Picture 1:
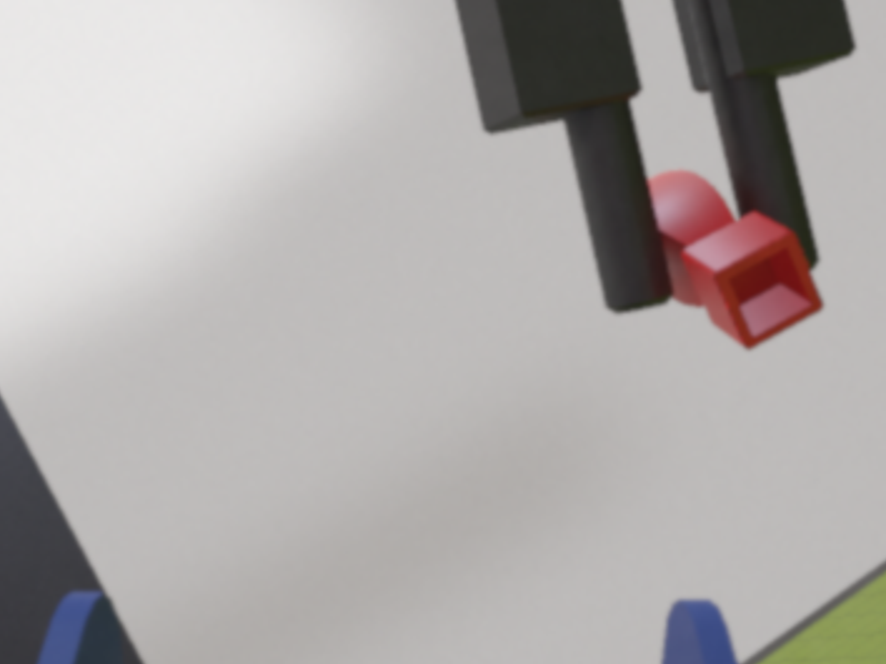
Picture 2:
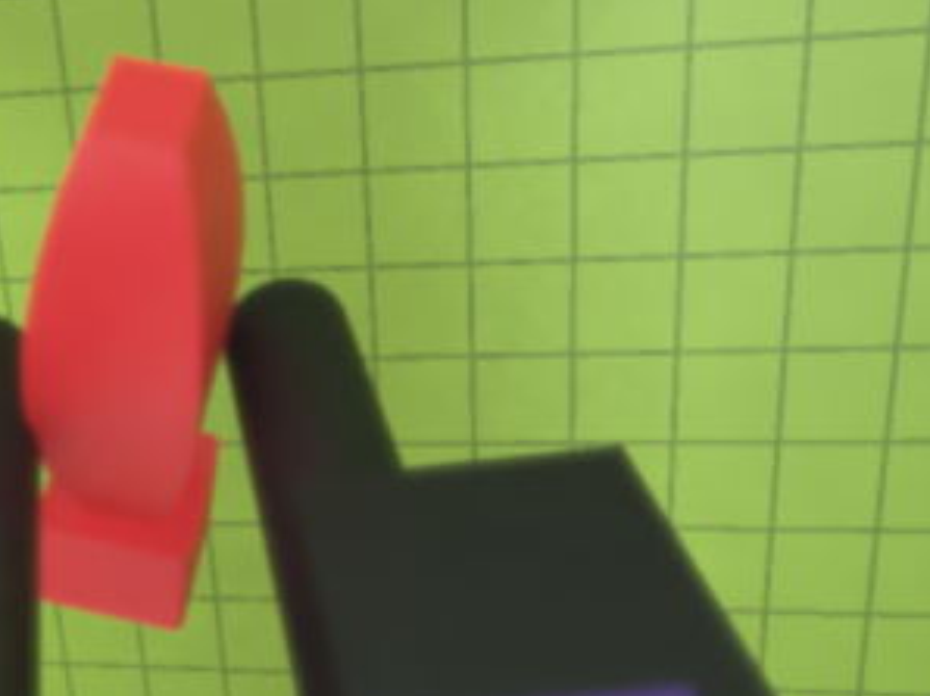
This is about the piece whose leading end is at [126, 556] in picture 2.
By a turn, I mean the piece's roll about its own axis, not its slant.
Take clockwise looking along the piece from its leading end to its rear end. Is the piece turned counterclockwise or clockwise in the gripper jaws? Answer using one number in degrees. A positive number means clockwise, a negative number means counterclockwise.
-18.5
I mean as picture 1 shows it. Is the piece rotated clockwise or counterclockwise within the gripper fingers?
counterclockwise
